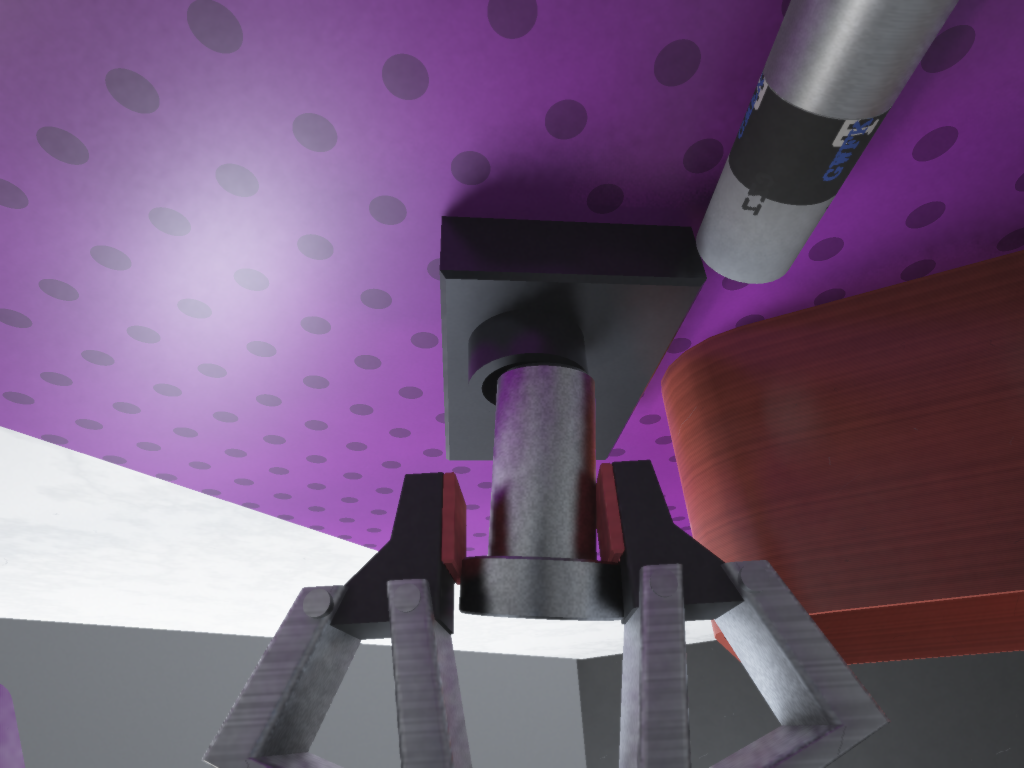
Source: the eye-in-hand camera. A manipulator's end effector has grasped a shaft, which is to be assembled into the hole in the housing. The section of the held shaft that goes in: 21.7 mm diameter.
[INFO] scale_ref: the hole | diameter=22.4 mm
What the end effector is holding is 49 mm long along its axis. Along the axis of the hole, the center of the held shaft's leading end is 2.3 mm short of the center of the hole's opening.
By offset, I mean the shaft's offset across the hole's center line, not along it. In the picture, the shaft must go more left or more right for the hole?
More left
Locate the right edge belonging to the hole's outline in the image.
(576,384)
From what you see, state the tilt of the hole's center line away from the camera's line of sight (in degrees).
58°
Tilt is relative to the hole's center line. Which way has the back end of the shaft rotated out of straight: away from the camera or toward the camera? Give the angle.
Away from the camera, 11°
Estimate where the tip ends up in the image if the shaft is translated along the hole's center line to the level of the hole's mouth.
(545,370)
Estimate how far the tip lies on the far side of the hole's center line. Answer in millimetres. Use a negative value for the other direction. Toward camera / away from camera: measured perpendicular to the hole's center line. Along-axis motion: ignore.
-7
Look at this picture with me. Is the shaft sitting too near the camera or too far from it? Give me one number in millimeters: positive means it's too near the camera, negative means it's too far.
+7 mm
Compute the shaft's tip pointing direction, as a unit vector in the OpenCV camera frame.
[0.04, -0.94, 0.35]
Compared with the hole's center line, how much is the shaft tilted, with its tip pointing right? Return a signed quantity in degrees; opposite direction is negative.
6
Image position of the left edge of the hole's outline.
(482,391)
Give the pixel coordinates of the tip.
(546,379)
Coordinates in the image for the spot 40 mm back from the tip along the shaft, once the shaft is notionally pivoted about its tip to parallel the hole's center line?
(562,560)
